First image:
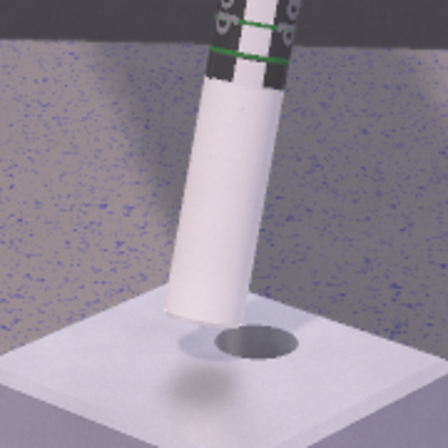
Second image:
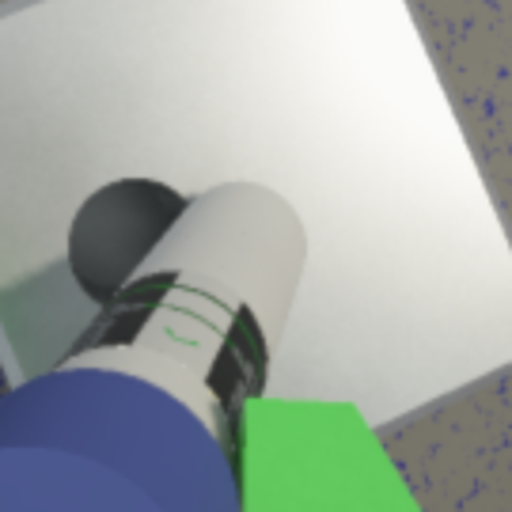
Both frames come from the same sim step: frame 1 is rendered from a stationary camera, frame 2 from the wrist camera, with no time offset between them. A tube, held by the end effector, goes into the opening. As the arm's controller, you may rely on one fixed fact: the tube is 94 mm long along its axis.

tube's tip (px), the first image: (202, 320)
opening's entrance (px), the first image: (256, 342)
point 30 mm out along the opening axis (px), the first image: (259, 198)
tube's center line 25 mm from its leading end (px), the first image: (224, 193)
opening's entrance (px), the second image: (135, 245)
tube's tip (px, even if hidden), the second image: (242, 244)
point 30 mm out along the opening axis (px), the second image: (156, 260)
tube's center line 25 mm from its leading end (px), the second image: (213, 296)
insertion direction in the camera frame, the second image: [-0.14, 0.09, 0.99]
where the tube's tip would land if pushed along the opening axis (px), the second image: (234, 241)
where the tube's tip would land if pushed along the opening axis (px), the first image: (201, 353)

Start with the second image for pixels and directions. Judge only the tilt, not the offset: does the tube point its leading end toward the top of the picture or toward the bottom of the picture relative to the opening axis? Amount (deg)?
9° up

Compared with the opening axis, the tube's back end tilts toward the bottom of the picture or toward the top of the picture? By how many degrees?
9° down

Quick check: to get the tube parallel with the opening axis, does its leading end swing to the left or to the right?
left

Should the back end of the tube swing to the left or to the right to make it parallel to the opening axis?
right

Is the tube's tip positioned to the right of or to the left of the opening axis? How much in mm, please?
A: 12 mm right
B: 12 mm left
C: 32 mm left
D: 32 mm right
A

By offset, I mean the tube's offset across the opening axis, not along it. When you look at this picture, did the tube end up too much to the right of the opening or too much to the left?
right
